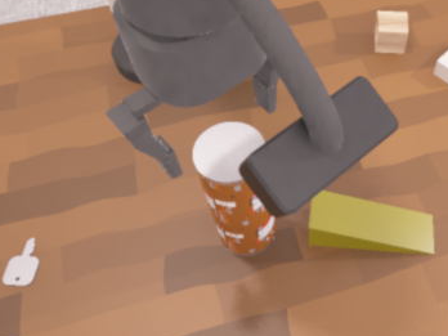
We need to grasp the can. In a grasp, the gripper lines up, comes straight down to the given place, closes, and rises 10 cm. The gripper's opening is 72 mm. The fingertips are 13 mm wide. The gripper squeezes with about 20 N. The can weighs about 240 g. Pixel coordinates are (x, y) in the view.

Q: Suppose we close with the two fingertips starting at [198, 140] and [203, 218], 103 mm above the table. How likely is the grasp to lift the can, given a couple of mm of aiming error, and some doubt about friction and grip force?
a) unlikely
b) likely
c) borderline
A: a
